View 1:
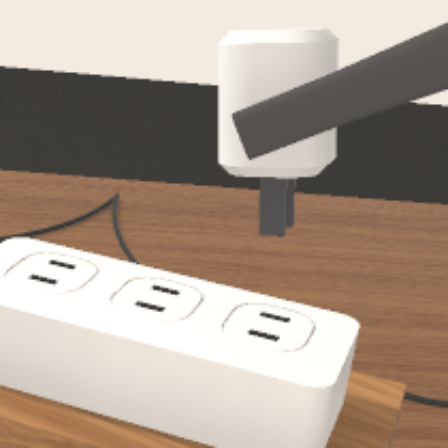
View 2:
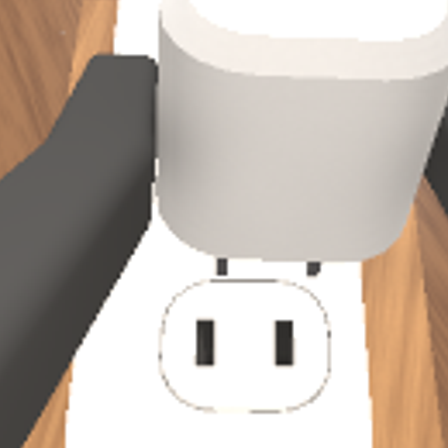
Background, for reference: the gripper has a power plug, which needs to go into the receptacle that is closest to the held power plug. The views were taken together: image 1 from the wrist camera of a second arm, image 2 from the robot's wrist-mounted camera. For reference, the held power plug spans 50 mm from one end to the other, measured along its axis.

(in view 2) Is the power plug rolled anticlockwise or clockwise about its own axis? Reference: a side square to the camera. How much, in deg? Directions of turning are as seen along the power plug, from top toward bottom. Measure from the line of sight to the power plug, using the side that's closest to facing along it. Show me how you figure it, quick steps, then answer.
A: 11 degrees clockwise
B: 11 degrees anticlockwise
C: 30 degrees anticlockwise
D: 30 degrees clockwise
Across its bottom, its midline runs from (215, 258) to (315, 261)
Square to the camera, that would run from (216, 250) to (315, 268)
So it's rolled about 11° anticlockwise
Answer: B
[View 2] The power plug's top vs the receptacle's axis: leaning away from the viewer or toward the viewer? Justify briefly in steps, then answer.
Bottom at (265, 259)
30 mm back along its center line: (290, 107)
If it were straight, that would be at (263, 142)
The difference has a component of 36.7 px away from the viewer
At about 7.15 px/mm, that's 36.7 / 7.15 = 5.1 mm
Its top leans asin(5.1 / 30) = 10° that way, so its bottom points toward the viewer
Answer: Away
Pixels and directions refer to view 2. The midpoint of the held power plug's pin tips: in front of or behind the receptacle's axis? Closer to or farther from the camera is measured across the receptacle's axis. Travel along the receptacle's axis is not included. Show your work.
View 2: bottom at (265, 259), receptacle at (244, 343)
View 1: bottom at (277, 230), receptacle at (269, 326)
Let g be the gap along the axis, d the offset away from view 2's camera, and s the offset to the right in view 2
s ≈ 3.7 mm
In view 2 it looks 11.1 mm out along the axis: 0.36 g + 0.93 d - 0.03 s = 11.1
In view 1 it looks 24.1 mm out along the axis: 0.91 g + 0.05 d + 0.41 s = 24.1
Solving: g = 24.7 mm, d = 2.5 mm
Answer: Behind
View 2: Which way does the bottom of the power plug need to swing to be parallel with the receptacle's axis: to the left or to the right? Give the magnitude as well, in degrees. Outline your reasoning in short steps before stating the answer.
Bottom at (265, 259)
30 mm back along its center line: (290, 107)
If it were straight, that would be at (263, 142)
The difference has a component of 29.7 px to the right
At about 8.69 px/mm, that's 29.7 / 8.69 = 3.4 mm
Its top leans asin(3.4 / 30) = 7° that way, so its bottom points to the left
Answer: Right, 7 degrees
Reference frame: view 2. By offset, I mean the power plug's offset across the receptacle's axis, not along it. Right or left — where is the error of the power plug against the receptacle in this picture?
Right
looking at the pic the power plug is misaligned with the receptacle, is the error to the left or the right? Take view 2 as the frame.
to the right
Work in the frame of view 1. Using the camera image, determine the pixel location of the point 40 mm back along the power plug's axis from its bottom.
(279, 70)
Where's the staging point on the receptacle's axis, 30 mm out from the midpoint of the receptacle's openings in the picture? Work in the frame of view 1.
(288, 217)
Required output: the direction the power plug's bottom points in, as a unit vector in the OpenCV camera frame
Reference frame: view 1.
[0.02, 0.97, 0.23]
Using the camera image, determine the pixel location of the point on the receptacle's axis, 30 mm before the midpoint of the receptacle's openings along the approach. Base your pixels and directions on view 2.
(238, 260)
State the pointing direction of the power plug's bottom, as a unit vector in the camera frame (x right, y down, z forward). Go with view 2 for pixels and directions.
[-0.05, 0.72, 0.69]
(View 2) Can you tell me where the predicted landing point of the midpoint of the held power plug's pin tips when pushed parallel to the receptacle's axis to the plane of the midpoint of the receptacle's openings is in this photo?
(266, 326)
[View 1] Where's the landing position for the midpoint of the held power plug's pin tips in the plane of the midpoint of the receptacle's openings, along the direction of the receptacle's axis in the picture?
(262, 318)
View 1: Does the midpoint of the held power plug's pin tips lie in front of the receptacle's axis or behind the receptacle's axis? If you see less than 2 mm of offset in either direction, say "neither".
Behind
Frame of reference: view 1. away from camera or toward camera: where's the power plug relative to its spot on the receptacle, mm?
away from camera, 4.0 mm
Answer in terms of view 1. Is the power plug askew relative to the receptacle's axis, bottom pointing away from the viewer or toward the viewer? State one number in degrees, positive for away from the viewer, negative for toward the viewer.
-8
